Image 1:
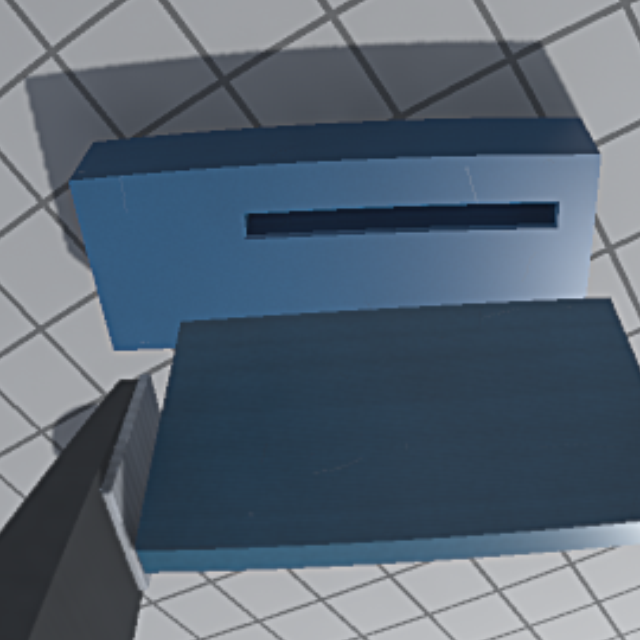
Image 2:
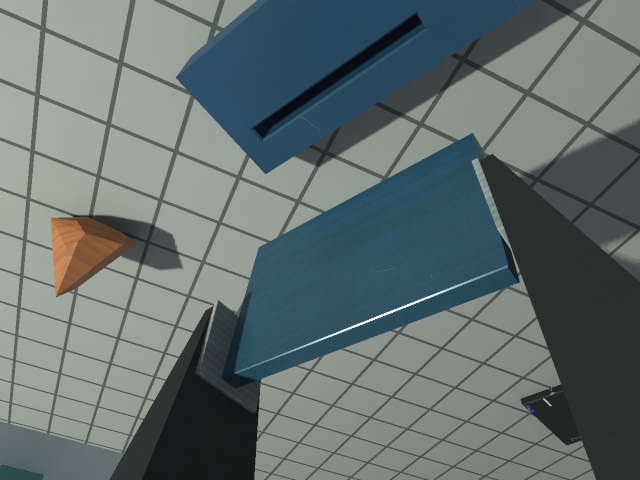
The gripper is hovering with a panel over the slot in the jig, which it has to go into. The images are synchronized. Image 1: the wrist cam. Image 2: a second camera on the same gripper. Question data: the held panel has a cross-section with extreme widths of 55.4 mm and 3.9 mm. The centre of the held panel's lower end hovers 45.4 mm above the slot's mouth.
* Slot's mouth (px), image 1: (400, 219)
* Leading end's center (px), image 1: (397, 319)
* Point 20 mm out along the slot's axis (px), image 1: (404, 280)
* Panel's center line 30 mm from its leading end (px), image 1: (415, 495)
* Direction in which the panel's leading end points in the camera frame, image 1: [-0.02, -0.65, 0.76]
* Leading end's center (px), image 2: (358, 202)
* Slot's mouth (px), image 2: (332, 83)
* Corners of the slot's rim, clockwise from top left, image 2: (253, 129), (417, 14), (425, 29), (262, 140)
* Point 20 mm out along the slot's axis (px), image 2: (329, 115)
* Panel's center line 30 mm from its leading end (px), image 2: (351, 304)
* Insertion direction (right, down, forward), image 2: [0.06, -0.64, 0.76]
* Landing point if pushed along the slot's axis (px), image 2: (359, 110)
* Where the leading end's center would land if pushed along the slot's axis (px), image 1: (390, 164)
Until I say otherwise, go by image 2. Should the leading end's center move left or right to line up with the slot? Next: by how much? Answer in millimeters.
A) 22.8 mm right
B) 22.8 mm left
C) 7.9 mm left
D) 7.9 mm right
C
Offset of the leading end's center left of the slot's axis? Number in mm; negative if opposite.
-7.9
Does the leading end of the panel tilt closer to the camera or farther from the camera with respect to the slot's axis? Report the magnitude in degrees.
Closer, 1 deg
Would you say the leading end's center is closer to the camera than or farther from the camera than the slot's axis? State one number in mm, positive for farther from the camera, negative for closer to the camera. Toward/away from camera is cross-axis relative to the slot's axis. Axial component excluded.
7.7
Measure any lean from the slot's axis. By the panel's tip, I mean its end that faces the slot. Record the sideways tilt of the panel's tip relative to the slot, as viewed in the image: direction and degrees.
Right, 2°
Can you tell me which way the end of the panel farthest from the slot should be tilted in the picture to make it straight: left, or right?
Right
